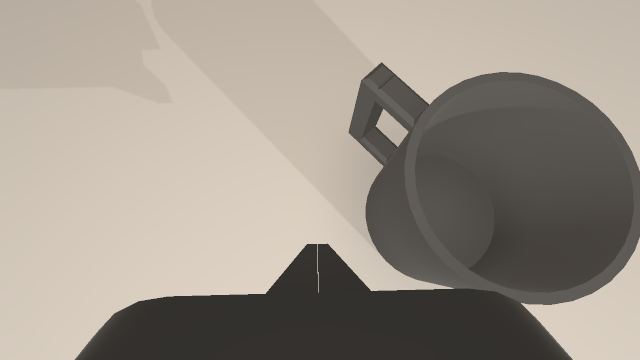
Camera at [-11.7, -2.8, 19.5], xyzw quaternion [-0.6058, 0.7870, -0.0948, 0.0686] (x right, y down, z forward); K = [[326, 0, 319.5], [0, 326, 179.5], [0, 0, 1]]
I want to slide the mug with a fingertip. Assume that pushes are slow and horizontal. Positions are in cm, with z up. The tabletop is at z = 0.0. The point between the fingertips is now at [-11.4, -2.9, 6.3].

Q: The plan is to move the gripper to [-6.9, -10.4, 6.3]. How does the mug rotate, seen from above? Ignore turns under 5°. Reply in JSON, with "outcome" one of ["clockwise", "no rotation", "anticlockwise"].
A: {"outcome": "clockwise"}

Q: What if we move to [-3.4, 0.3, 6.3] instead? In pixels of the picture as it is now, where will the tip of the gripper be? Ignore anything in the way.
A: [203, 88]

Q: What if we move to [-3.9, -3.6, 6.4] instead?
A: [290, 79]
